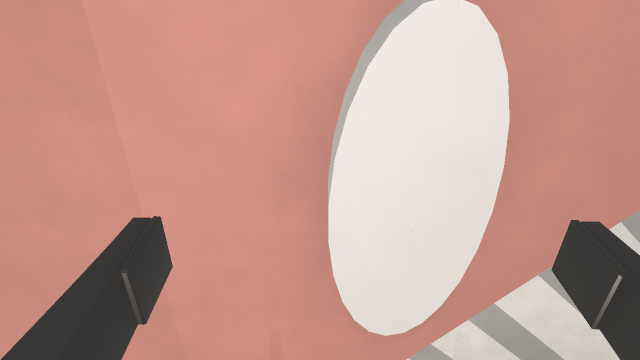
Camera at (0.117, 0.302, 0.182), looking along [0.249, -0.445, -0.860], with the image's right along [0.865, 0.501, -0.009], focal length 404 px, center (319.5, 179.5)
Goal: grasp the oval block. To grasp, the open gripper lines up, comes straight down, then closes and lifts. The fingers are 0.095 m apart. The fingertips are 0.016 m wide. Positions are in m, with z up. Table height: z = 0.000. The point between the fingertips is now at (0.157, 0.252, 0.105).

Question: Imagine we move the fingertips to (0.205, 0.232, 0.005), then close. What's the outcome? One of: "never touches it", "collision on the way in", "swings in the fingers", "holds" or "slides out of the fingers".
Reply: holds

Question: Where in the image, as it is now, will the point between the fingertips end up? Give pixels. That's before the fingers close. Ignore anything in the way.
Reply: (404, 180)

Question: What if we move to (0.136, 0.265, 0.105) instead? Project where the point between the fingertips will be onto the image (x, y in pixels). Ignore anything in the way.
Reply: (314, 163)

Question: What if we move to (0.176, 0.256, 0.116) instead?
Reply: (446, 296)

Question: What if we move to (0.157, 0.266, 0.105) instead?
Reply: (396, 202)

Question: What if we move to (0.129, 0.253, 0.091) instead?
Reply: (266, 160)

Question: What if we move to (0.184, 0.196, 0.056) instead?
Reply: (334, 282)

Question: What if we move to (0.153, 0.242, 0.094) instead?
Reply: (327, 236)

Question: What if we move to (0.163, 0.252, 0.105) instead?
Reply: (381, 252)

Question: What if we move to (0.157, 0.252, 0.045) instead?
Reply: (349, 138)
